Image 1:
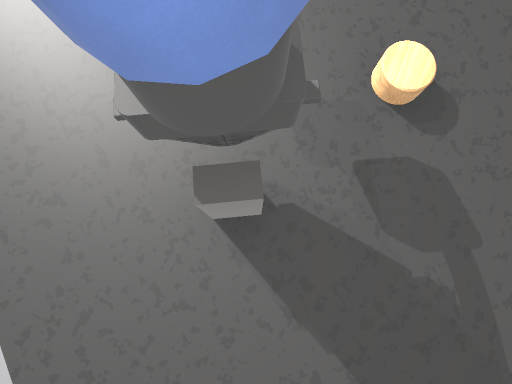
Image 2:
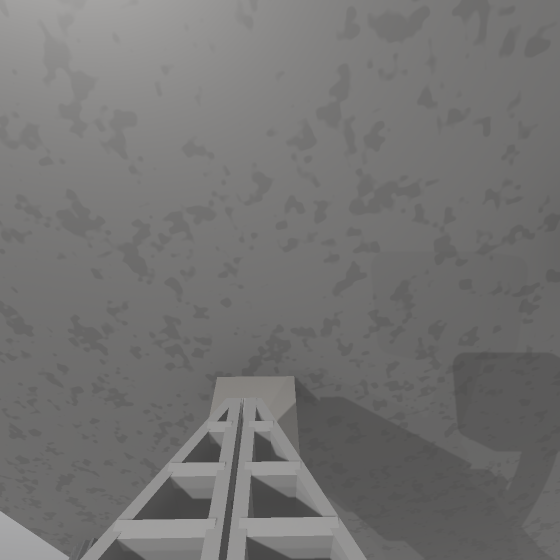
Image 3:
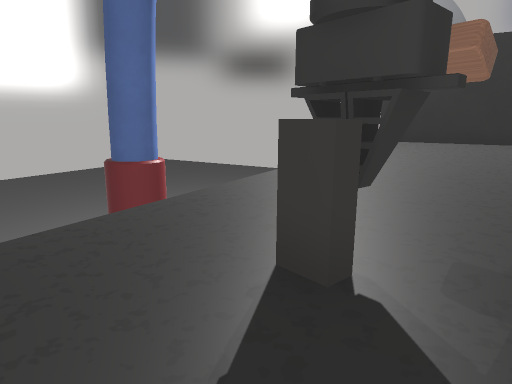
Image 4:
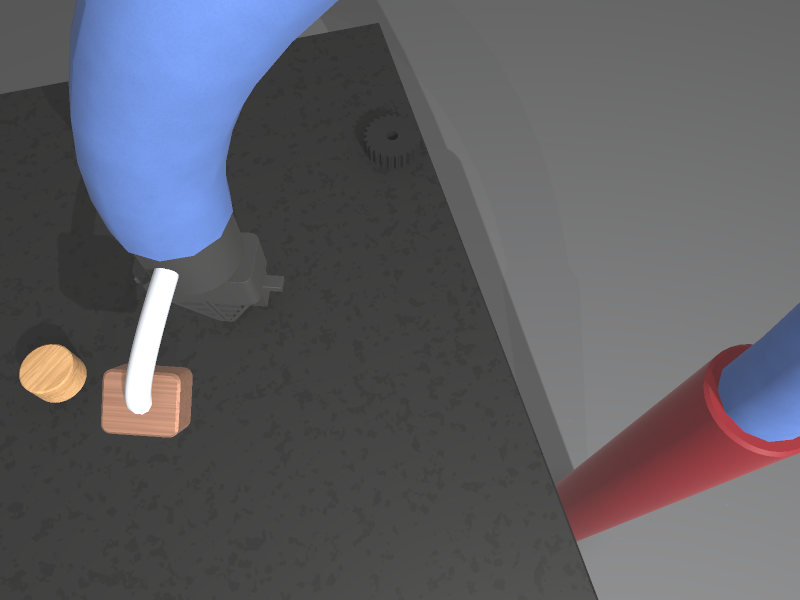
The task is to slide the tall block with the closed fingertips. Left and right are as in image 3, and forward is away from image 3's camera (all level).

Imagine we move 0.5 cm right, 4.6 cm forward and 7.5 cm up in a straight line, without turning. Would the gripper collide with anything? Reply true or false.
false
